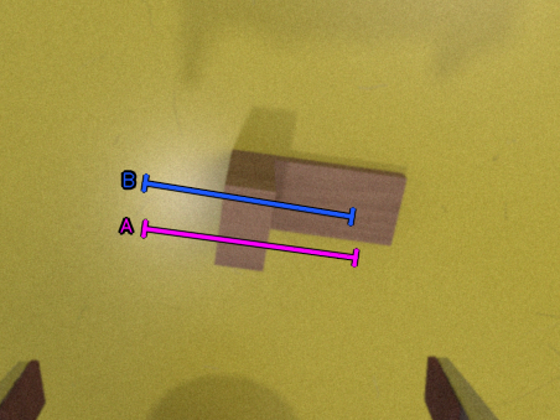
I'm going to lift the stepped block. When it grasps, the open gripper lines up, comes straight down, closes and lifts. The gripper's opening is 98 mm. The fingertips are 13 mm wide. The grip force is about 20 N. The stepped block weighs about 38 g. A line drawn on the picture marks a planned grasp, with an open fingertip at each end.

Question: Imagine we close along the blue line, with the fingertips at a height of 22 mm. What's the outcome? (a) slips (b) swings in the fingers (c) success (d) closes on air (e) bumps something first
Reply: c
